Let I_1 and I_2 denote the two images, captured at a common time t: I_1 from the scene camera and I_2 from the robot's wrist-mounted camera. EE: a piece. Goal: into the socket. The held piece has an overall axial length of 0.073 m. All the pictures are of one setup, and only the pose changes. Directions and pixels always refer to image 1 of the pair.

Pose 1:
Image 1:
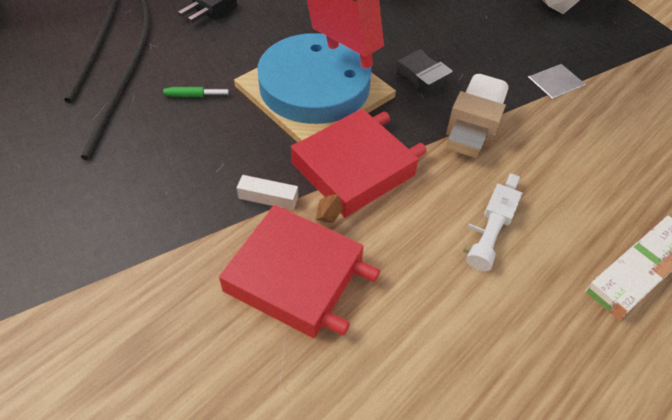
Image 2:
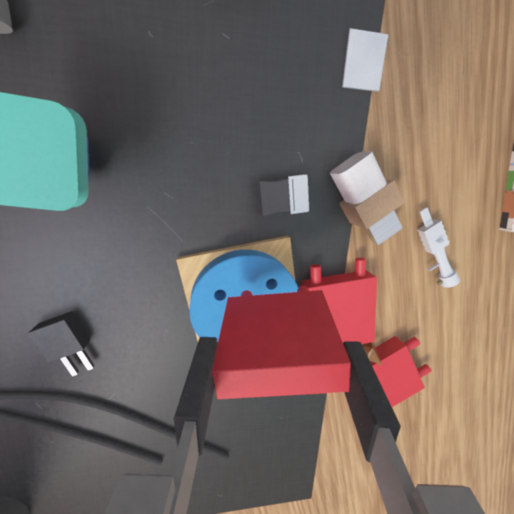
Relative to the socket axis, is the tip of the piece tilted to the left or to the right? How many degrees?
10° right

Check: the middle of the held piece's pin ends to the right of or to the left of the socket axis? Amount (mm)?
11.8 mm right

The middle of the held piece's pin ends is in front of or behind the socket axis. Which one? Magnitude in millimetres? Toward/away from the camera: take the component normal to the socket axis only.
12.5 mm in front

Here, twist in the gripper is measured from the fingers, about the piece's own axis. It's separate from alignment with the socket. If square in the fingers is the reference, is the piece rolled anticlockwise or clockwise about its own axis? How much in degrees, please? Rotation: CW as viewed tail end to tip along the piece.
7° anticlockwise

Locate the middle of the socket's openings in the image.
(332, 60)

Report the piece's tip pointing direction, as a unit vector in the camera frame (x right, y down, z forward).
[0.16, 0.68, 0.72]

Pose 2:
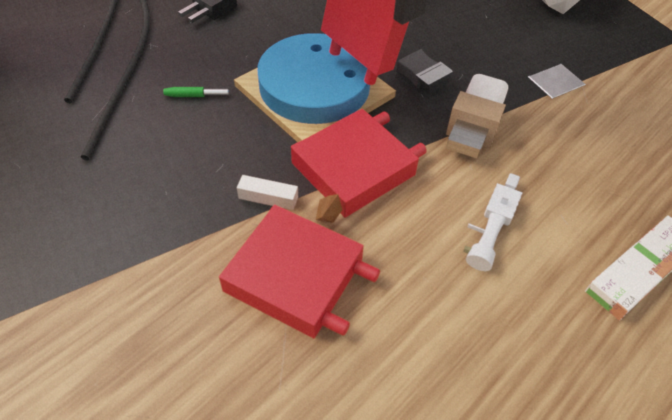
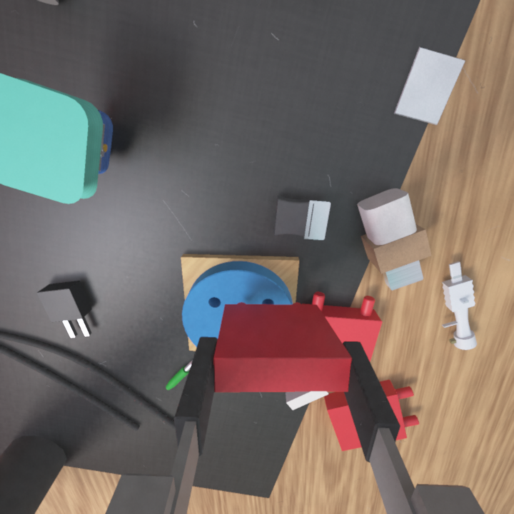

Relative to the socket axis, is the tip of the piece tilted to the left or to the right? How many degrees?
10° left

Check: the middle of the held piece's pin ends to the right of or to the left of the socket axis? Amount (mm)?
13.5 mm right

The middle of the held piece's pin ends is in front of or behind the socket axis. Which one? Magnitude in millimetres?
13.3 mm in front

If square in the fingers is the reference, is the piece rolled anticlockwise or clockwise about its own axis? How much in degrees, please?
0°

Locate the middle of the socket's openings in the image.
(332, 60)

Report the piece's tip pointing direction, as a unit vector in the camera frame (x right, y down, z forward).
[-0.20, 0.66, 0.73]

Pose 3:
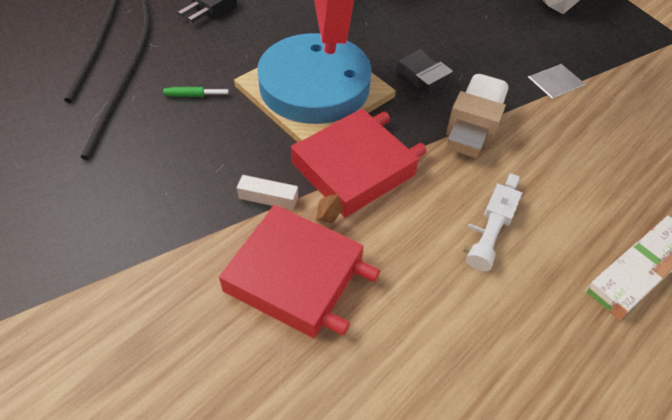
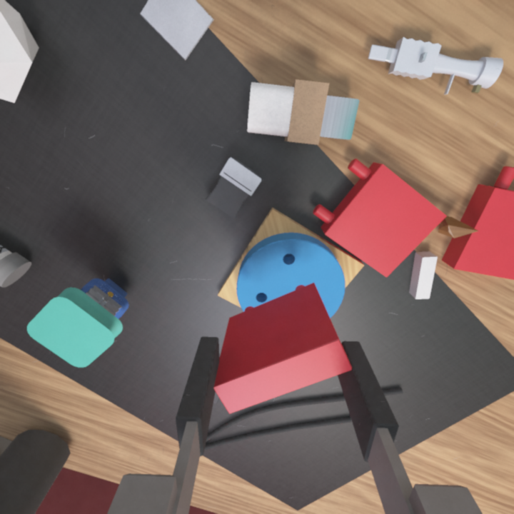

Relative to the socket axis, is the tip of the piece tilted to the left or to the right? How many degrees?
6° left

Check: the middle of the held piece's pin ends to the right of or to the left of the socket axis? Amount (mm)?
4.8 mm left

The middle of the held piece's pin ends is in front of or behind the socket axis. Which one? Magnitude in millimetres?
1.9 mm behind

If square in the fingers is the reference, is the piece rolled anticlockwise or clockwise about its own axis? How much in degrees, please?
27° anticlockwise

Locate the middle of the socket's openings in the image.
(332, 60)

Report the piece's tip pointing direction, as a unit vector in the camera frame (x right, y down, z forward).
[-0.13, 0.58, 0.81]

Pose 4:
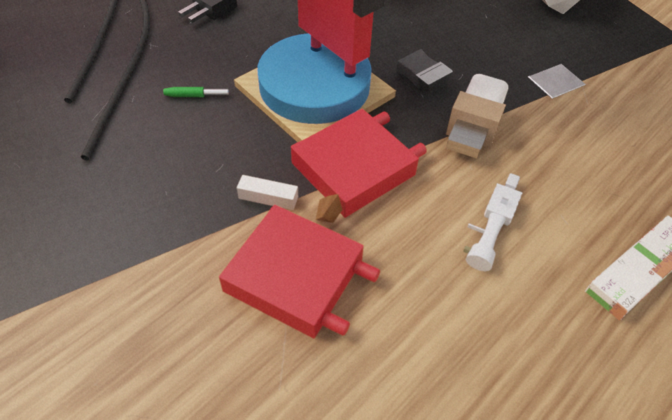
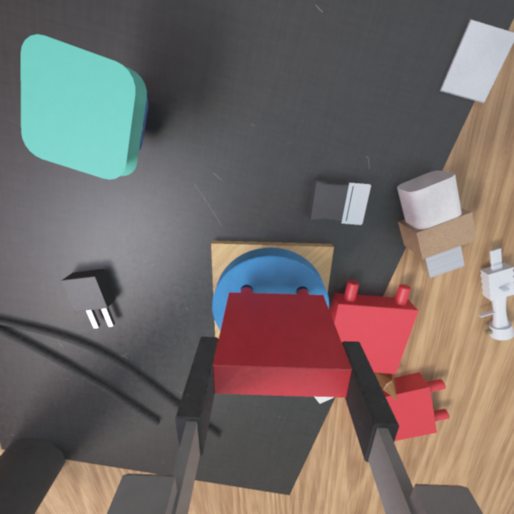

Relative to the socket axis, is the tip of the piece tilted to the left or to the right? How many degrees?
0°

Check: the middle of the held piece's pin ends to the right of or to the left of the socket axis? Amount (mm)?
0.0 mm

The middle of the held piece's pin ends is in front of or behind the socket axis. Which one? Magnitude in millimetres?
0.0 mm

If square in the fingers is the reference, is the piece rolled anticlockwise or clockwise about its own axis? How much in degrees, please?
0°

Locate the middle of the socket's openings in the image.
(332, 60)

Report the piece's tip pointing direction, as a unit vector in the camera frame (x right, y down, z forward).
[-0.02, 0.60, 0.80]

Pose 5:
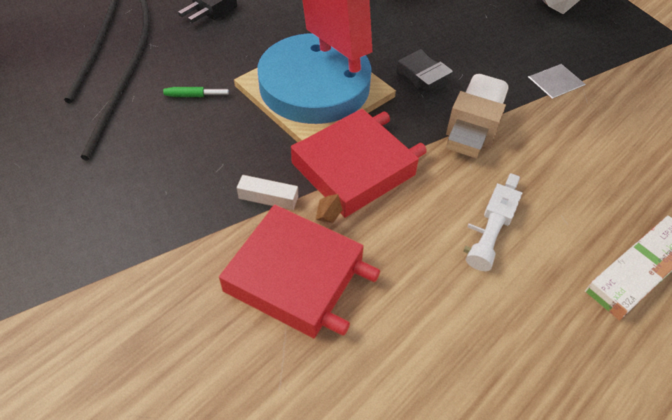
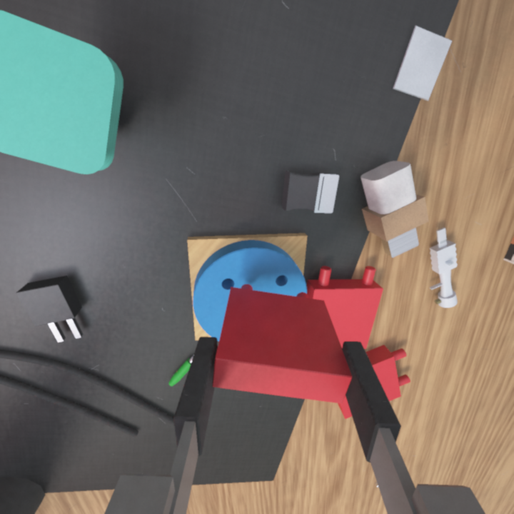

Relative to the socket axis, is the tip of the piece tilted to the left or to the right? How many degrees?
7° right

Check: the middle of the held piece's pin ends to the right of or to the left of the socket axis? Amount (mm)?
5.1 mm right

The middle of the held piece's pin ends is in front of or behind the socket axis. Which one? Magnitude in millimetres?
10.6 mm in front

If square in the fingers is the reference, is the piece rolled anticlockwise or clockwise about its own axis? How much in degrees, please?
8° clockwise

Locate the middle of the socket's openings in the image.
(332, 60)

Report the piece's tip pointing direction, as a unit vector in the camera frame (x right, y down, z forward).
[0.09, 0.71, 0.70]
